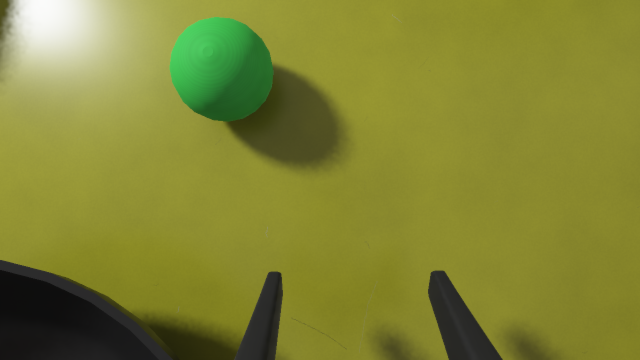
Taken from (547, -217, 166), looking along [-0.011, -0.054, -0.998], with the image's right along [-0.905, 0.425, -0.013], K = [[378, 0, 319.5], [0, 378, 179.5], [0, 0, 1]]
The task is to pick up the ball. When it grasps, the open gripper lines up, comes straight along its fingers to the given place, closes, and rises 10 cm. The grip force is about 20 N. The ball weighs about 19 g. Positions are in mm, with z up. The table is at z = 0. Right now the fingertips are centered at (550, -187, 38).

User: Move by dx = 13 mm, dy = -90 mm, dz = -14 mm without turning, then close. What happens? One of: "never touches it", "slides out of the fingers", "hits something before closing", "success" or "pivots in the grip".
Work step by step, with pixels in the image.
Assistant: Open fingertips: (157, 74) and (284, 72)
Their height above the table: 24 mm
Way in: clear.
The fingers overlap it by 15 mm from their tips.
Width at the pads: 37 mm
Once gripped, the pads press on it about 15° from head-on.
Weight: about 19 g
Center of mass: (223, 71)
The pads can hold that.
Answer: success
